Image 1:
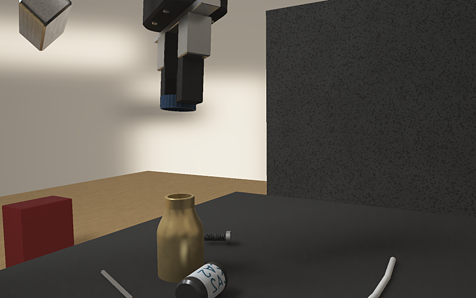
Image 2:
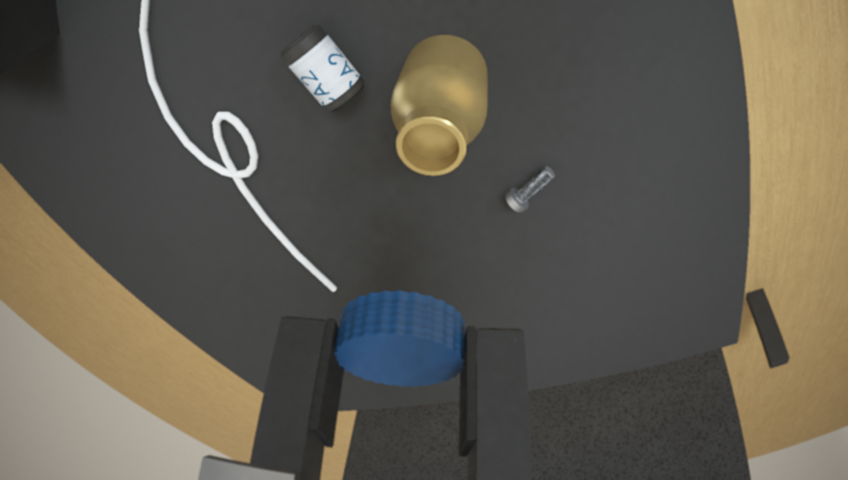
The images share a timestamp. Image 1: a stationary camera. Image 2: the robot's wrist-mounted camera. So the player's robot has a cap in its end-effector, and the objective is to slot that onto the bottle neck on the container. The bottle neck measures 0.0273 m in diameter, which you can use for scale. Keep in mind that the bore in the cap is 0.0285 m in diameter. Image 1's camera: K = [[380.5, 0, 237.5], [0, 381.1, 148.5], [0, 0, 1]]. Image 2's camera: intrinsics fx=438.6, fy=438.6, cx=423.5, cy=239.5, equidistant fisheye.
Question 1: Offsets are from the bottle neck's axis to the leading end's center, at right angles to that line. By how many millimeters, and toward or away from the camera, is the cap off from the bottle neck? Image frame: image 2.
1.0 mm away from the camera.
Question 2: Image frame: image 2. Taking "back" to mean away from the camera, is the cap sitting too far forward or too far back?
too far back
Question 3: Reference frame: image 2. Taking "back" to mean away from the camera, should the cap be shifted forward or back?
forward
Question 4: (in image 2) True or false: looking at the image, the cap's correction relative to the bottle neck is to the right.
False
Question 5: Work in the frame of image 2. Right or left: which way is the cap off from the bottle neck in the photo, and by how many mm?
Right, 1.7 mm
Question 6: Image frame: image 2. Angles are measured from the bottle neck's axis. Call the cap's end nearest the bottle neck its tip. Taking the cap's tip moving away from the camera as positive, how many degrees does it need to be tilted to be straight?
4°
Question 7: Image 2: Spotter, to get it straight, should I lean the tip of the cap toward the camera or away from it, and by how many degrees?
Away from the camera, 4°
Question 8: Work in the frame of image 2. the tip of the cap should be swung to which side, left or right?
right
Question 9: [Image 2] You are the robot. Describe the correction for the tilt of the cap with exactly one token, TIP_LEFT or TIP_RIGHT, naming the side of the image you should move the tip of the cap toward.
TIP_RIGHT
